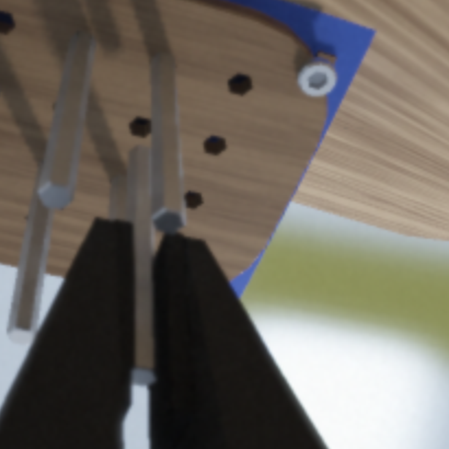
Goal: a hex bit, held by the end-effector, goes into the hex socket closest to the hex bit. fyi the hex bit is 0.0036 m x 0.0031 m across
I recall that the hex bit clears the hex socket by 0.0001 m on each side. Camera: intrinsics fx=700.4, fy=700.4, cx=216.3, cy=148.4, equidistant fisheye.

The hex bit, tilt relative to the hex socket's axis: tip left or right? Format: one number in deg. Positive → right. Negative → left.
0

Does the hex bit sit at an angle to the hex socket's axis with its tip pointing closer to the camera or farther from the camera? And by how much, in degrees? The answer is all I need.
0 deg

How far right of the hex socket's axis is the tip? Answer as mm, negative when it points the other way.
0.0

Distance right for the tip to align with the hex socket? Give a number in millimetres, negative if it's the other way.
0.0

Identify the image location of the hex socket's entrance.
[141, 127]

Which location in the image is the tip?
[140, 153]

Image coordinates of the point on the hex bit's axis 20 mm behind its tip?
[139, 254]

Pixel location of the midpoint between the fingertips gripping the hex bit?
[139, 249]

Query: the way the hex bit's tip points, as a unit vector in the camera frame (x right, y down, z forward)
[-0.08, -0.57, 0.82]

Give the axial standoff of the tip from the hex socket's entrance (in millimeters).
6.8

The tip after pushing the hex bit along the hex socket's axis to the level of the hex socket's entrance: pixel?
[141, 126]

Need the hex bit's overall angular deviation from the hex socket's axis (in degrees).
0
